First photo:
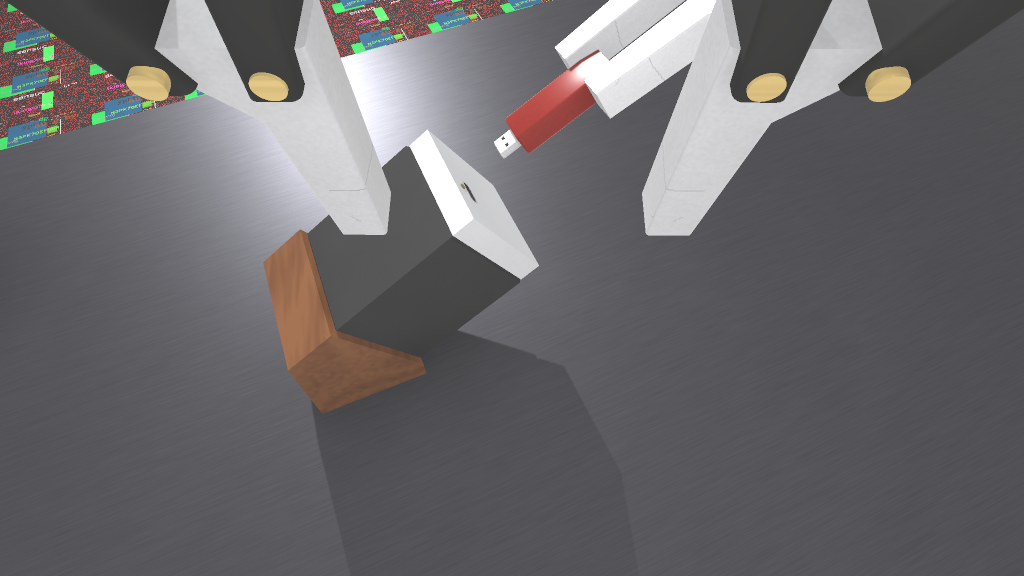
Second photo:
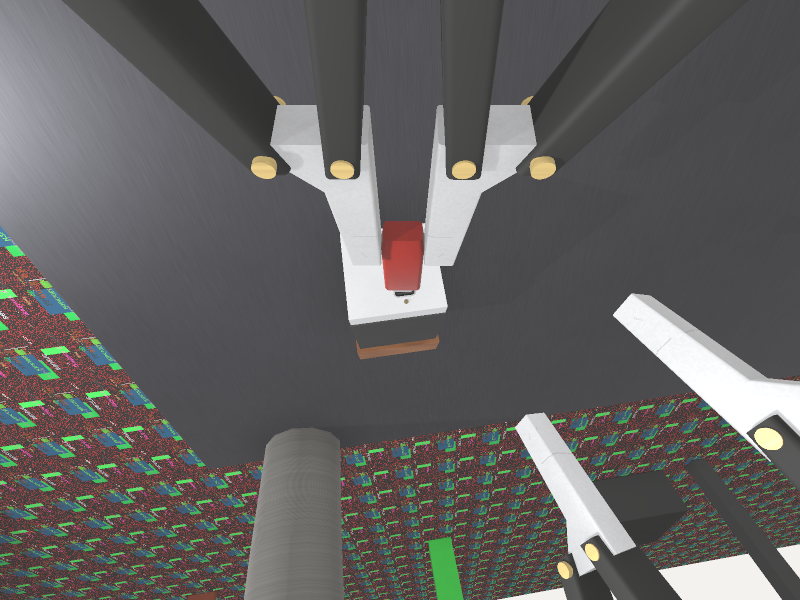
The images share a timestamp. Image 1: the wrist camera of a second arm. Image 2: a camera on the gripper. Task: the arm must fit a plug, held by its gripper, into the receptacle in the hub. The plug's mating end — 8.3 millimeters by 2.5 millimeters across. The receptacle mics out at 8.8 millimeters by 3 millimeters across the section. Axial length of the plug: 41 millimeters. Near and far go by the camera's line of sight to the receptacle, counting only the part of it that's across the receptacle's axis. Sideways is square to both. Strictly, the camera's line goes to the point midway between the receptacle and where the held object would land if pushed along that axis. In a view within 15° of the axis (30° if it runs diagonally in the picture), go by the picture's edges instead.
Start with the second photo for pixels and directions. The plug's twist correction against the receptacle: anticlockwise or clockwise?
The twist correction is anticlockwise.

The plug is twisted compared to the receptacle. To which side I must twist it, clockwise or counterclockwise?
Counterclockwise

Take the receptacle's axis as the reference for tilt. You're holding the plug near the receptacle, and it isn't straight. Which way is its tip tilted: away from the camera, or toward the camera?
toward

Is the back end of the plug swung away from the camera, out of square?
Yes

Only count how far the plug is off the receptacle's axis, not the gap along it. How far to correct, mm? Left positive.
-1.0 mm

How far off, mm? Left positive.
1.0 mm

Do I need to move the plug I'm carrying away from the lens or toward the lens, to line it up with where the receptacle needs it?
I need to move it away from the lens.
